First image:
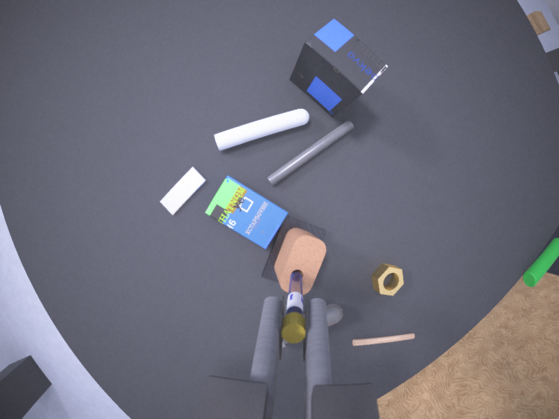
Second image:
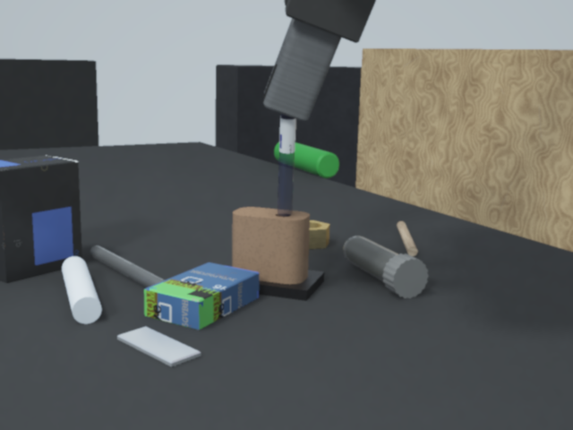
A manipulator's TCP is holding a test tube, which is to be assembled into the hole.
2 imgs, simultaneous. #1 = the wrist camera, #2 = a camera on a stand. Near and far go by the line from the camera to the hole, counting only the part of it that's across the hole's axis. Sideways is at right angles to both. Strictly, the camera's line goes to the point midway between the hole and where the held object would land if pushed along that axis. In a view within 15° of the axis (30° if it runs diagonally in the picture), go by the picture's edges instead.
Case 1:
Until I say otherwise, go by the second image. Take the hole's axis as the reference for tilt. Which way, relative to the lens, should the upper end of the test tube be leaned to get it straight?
Away from the lens

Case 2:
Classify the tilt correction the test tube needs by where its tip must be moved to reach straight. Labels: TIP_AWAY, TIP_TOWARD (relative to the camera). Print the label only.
TIP_TOWARD

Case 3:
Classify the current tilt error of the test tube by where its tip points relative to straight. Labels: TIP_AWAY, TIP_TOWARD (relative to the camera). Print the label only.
TIP_AWAY

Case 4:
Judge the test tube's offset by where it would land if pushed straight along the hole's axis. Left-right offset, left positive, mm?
-1 mm

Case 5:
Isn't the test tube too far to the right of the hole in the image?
Yes

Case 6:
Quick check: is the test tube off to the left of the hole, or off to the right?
It's off to the right.
